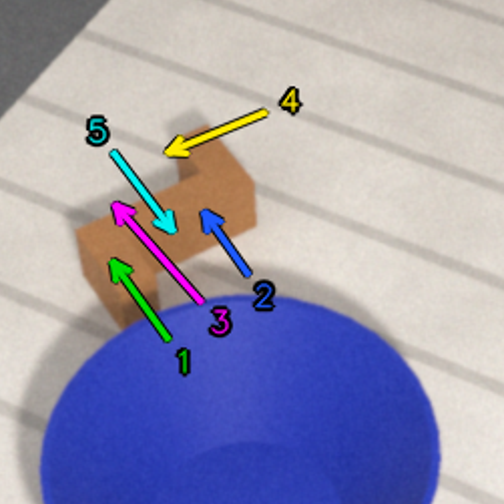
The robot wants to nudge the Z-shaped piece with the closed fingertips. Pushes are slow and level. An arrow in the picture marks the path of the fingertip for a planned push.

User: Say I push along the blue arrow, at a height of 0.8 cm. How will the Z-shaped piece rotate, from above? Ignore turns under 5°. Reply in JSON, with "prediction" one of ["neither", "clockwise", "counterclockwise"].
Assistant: {"prediction": "counterclockwise"}
